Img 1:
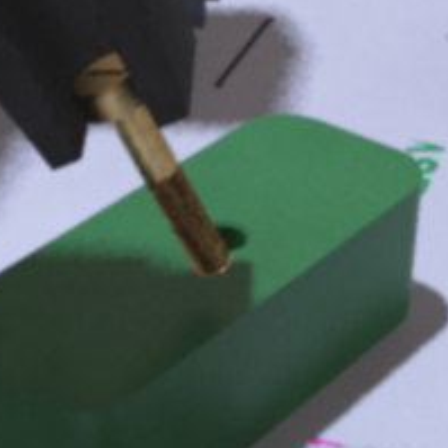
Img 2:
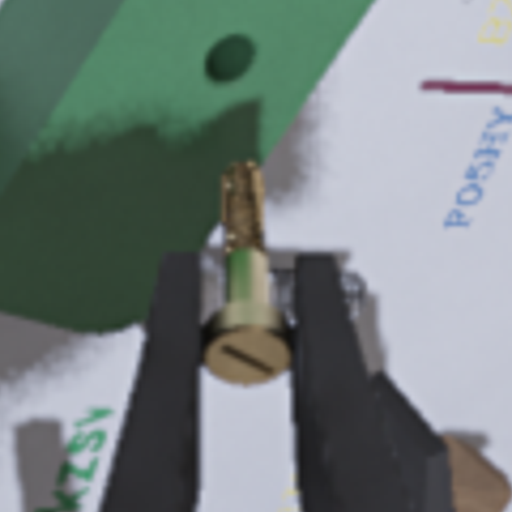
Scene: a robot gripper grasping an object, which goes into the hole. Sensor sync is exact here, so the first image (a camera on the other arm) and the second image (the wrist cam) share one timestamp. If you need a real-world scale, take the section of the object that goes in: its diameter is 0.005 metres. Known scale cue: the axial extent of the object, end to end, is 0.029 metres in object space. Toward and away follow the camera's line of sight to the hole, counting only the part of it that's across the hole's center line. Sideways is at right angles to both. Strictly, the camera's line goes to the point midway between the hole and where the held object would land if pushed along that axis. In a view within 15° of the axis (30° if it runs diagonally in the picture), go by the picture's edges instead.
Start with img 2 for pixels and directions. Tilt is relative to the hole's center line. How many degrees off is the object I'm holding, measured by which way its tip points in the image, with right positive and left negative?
21.7°

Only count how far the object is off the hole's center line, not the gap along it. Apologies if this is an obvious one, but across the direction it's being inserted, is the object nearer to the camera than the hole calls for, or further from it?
further

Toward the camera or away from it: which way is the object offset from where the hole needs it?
Away

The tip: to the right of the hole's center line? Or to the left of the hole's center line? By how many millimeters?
8 mm left

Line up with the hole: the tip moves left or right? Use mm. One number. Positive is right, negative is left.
8

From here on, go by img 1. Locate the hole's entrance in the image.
[222, 235]

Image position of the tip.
[214, 265]

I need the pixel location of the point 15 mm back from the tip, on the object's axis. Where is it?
[161, 171]

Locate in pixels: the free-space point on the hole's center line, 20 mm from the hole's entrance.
[223, 102]

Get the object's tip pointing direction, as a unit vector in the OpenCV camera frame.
[0.44, 0.73, 0.52]

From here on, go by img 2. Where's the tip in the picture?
[242, 177]

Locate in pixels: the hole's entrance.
[231, 61]

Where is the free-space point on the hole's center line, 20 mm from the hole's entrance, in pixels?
[314, 155]

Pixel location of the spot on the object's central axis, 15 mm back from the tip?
[245, 263]

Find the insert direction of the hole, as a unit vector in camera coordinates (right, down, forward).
[-0.42, -0.51, 0.75]

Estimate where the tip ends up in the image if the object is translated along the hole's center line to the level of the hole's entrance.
[226, 157]

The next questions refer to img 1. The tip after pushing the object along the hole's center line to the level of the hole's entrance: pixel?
[214, 294]

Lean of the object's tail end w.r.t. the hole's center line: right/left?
left
